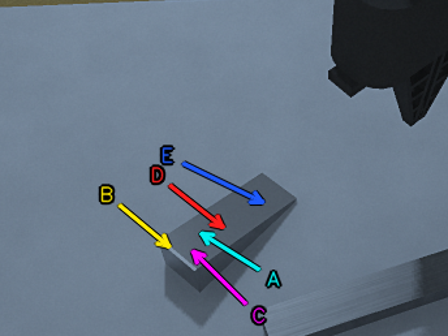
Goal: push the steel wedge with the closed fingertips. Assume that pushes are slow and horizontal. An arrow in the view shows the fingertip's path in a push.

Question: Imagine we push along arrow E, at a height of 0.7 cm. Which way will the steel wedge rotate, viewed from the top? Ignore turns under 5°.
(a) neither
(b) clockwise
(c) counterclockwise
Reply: b
